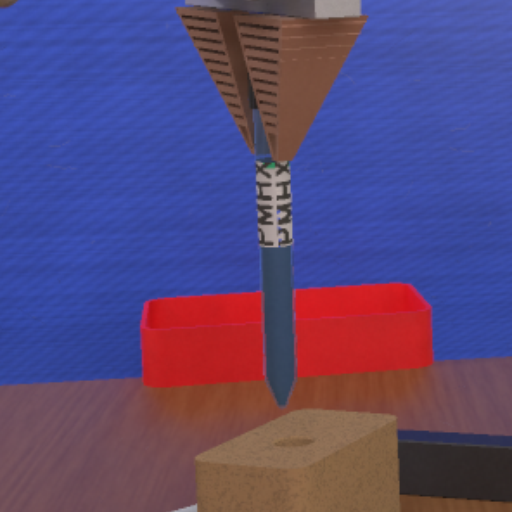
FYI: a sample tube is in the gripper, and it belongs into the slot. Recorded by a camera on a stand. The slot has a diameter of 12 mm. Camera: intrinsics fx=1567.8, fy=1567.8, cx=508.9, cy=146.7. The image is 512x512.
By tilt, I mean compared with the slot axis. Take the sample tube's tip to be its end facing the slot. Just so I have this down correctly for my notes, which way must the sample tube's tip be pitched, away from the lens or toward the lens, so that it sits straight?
Toward
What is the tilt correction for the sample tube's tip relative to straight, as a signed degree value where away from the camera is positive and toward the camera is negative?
-4.3°
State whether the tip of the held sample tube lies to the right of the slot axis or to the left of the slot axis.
left
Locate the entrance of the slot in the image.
x=293, y=441
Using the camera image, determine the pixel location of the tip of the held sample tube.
x=282, y=407
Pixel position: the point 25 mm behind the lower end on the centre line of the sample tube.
x=279, y=327
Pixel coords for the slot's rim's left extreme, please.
x=274, y=442
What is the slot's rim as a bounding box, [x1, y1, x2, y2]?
[274, 436, 313, 446]
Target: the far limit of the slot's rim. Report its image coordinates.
x=293, y=436
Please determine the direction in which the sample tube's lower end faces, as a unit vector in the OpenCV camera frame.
[0.02, 0.99, 0.15]
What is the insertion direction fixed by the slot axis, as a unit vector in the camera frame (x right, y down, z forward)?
[0.03, 1.00, 0.08]
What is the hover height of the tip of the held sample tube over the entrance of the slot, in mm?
10.8
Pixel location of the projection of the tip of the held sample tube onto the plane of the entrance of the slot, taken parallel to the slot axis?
x=283, y=442
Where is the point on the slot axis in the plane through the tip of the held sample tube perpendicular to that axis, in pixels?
x=292, y=406
